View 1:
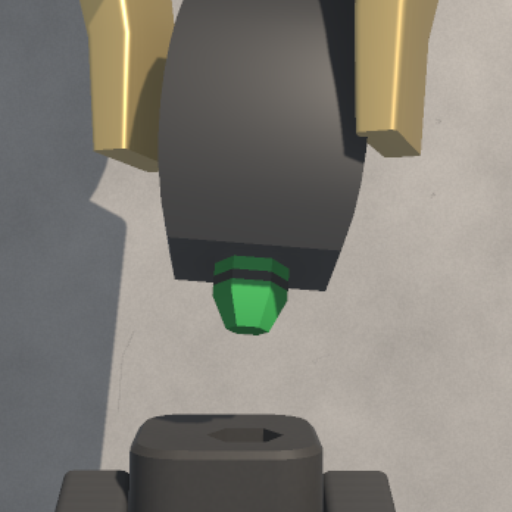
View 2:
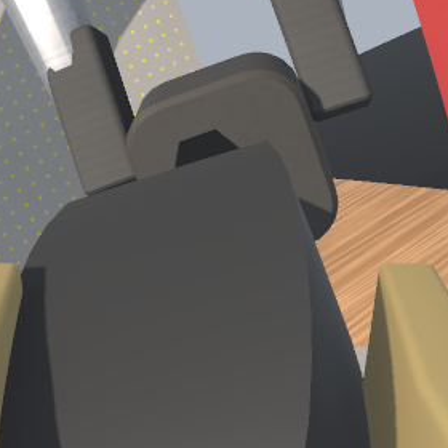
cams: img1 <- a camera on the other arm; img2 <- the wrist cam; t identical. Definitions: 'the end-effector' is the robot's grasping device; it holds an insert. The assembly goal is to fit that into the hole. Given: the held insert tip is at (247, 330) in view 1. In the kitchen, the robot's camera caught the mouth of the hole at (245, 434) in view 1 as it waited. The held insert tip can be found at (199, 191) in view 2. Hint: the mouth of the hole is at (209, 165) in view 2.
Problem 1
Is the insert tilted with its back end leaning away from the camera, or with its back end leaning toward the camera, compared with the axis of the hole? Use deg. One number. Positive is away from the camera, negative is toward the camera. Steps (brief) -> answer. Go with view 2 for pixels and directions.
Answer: If it were straight, the insert would be seen about 20° from end-on
It's seen about 38° from end-on
Its back end leans 38 - 20 = 18° away from the camera, so its leading end points toward the camera
Answer: 18

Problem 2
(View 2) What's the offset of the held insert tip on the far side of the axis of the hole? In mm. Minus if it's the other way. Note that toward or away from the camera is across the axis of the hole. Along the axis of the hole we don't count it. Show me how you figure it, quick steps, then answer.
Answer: View 2: leading end at (199, 191), hole at (209, 165)
View 1: leading end at (247, 330), hole at (245, 434)
Let g be the gap along the axis, d the offset away from view 2's camera, and s the offset to the right in view 2
s ≈ -1.0 mm
In view 2 it looks 3.6 mm out along the axis: 0.31 g + 0.95 d + 0.01 s = 3.6
In view 1 it looks 15.6 mm out along the axis: 0.98 g + 0.18 d + 0.09 s = 15.6
Solving: g = 16.3 mm, d = -1.5 mm
Answer: -1.5

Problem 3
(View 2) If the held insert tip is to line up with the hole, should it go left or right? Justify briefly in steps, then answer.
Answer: Leading end at (199, 191), hole at (209, 165)
Gap along the axis ≈ 16.3 mm
Pushed straight in, it lands at (203, 155)
Its miss has a component of 6.4 px left
Scale that way ≈ 6.46 px/mm
Offset = 6.4 / 6.46 = 1.0 mm
Answer: right

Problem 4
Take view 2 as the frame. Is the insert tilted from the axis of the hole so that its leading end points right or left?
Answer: left
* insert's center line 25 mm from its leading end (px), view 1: (258, 180)
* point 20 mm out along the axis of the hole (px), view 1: (246, 305)
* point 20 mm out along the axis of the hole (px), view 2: (204, 212)
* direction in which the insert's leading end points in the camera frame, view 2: [0.00, -0.75, 0.67]
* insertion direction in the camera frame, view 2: [0.04, -0.50, 0.87]
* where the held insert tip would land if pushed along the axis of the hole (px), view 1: (246, 437)

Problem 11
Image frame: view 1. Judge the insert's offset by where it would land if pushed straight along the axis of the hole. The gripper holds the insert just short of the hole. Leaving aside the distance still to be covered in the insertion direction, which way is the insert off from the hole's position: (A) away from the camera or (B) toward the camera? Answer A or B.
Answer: B

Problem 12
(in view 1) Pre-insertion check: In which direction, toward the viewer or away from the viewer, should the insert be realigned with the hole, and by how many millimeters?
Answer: Away from the viewer, 1.8 mm
